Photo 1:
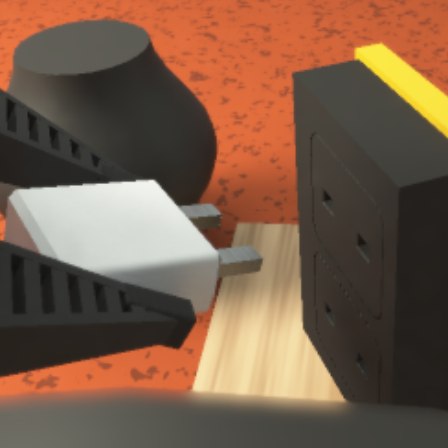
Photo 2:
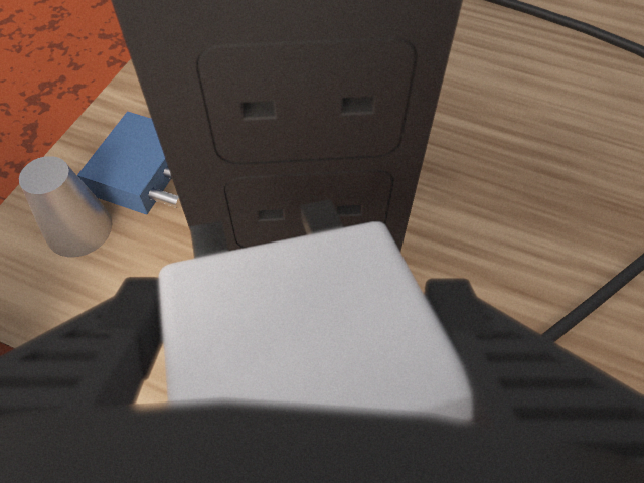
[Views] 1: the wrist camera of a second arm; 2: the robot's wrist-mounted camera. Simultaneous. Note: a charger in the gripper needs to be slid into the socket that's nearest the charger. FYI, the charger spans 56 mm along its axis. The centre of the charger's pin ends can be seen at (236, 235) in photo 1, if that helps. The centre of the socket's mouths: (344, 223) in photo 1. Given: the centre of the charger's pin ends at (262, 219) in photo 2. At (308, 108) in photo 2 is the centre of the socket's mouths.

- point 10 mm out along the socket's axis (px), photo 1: (308, 232)
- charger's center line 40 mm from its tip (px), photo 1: (92, 252)
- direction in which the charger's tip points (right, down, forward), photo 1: [0.83, -0.05, 0.55]
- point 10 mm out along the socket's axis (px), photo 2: (311, 142)
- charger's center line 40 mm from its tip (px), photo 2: (311, 381)
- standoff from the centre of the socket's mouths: 26 mm
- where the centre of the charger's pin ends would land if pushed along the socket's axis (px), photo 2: (260, 122)
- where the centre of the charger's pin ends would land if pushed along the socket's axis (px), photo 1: (327, 212)
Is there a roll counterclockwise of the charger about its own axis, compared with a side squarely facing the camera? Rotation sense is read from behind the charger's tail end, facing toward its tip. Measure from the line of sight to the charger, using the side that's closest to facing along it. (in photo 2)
no
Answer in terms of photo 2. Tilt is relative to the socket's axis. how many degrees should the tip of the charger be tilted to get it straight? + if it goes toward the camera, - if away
+17°
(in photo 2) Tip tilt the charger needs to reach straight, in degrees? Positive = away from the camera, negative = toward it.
-17°
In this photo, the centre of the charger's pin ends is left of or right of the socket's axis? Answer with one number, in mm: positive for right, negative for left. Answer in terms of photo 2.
-11
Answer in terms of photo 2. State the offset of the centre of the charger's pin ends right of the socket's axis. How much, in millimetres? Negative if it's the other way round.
-11
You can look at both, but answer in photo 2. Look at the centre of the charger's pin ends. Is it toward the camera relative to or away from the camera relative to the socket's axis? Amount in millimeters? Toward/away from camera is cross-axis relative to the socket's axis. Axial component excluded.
away, 4 mm
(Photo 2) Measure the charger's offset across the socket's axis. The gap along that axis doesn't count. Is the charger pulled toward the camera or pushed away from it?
pushed
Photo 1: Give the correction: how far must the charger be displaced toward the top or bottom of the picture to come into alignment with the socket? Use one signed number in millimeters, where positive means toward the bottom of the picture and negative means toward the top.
+4 mm
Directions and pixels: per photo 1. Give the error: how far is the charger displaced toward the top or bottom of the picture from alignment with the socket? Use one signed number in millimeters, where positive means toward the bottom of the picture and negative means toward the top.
-4 mm
